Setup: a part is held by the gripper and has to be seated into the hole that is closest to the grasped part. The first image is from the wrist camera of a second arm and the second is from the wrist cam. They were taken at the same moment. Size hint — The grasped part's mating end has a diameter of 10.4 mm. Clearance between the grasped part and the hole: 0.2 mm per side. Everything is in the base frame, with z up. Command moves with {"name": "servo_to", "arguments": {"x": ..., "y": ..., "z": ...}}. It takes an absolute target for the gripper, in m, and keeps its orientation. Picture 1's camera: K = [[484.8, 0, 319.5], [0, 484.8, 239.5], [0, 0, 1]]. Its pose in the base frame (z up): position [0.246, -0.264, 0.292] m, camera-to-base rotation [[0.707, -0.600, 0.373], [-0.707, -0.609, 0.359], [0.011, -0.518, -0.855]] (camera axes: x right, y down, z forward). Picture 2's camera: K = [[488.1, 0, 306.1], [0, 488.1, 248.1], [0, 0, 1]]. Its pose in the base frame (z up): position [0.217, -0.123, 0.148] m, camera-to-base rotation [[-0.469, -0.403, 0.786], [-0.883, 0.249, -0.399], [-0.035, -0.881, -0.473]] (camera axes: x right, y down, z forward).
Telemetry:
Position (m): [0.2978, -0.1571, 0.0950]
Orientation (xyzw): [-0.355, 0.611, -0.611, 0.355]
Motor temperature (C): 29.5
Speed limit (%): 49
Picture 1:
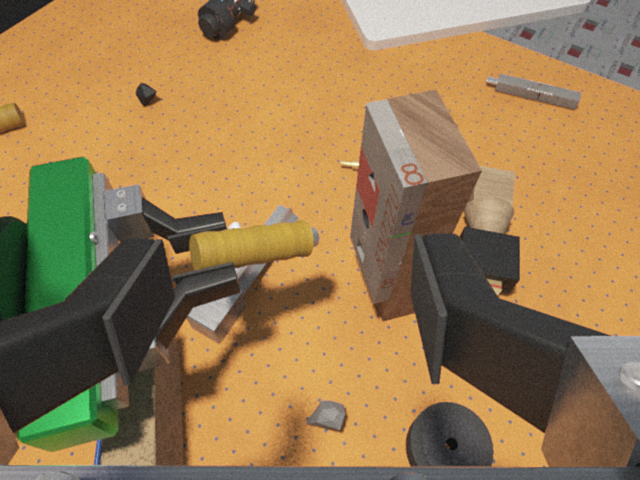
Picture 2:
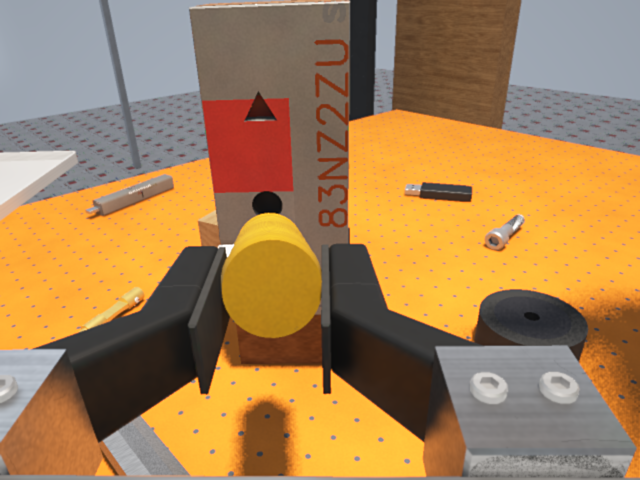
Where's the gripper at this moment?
[0.2978, -0.1571, 0.0950]
